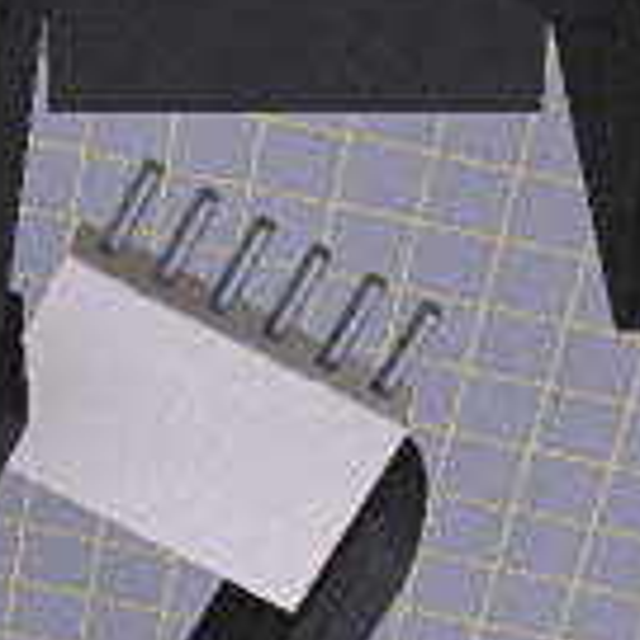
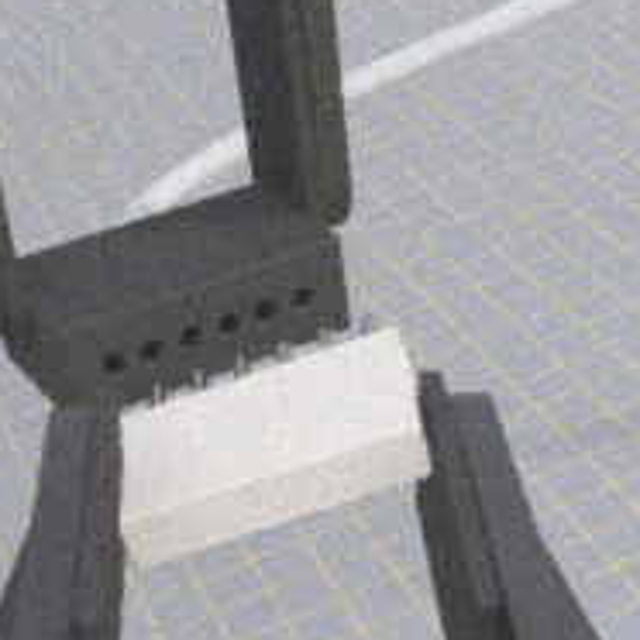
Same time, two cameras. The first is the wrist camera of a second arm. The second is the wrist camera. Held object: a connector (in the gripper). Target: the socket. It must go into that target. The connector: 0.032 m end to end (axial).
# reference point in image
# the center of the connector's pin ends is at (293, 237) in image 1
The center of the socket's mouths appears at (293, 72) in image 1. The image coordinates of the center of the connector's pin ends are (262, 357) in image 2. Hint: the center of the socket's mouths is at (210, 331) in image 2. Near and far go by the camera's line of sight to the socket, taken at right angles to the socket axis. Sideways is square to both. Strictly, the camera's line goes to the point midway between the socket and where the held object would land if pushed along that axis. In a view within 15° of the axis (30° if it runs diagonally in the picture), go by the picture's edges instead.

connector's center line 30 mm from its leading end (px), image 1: (144, 494)
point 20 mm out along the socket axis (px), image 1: (291, 272)
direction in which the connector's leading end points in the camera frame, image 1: [0.42, -0.80, -0.42]
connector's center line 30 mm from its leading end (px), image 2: (273, 490)
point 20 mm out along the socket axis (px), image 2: (287, 393)
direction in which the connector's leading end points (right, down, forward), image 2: [-0.04, -0.48, 0.88]
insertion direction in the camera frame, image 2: [-0.45, -0.39, 0.80]
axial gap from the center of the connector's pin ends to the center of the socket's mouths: 14.5 mm
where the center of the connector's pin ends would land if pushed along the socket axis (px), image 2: (208, 313)
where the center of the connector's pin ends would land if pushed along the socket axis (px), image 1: (295, 89)
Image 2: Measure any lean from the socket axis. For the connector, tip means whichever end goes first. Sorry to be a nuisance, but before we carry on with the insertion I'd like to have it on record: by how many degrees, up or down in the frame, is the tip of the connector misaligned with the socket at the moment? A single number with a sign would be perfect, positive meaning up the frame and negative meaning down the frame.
+19°
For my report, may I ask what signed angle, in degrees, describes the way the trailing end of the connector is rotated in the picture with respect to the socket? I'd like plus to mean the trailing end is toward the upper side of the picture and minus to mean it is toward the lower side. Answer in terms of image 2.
-19°
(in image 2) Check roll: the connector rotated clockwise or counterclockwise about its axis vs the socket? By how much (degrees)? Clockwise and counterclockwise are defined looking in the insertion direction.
counterclockwise, 12°
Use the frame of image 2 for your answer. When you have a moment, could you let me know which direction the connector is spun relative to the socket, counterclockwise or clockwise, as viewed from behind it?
Counterclockwise
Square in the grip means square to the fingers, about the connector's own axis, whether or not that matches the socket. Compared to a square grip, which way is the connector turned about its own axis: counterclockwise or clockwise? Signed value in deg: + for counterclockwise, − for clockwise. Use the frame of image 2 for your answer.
18
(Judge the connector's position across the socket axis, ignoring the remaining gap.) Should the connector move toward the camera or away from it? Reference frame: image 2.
away
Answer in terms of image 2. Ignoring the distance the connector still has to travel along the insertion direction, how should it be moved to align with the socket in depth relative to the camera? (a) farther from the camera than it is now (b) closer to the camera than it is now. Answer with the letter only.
a
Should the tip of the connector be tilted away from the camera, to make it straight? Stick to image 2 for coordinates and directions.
No
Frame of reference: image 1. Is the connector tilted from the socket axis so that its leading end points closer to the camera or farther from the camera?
farther
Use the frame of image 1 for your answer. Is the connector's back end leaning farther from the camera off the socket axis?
no
